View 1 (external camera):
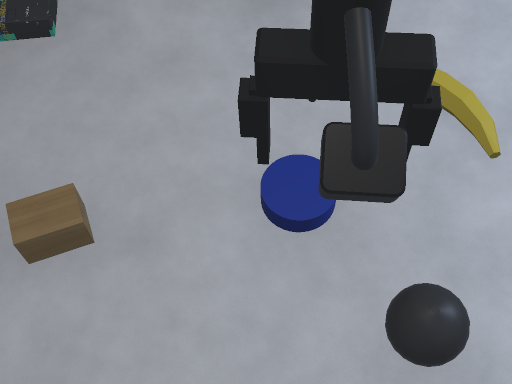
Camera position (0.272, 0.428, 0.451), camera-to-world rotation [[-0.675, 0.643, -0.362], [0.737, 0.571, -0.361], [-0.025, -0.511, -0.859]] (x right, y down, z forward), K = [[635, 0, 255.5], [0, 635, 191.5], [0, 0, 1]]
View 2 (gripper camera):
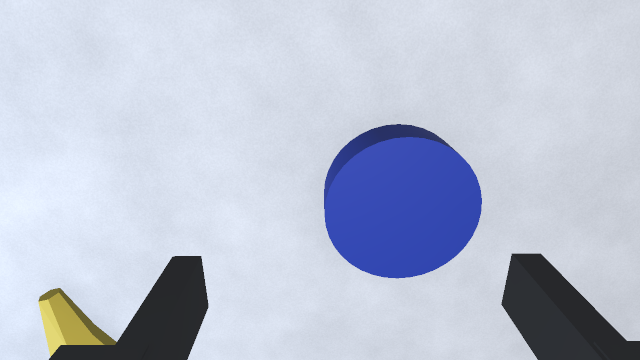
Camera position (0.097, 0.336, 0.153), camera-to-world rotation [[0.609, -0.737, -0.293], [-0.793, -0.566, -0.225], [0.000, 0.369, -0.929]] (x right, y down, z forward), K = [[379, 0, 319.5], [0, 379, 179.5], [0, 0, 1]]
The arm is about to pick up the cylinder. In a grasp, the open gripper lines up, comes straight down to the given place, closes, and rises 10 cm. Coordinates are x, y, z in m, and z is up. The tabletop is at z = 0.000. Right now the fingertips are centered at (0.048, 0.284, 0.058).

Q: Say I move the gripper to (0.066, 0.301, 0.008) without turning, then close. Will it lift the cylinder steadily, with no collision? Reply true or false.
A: false

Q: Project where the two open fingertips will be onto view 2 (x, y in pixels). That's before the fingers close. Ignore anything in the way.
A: (227, 153) and (452, 151)

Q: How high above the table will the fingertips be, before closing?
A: 0.008 m
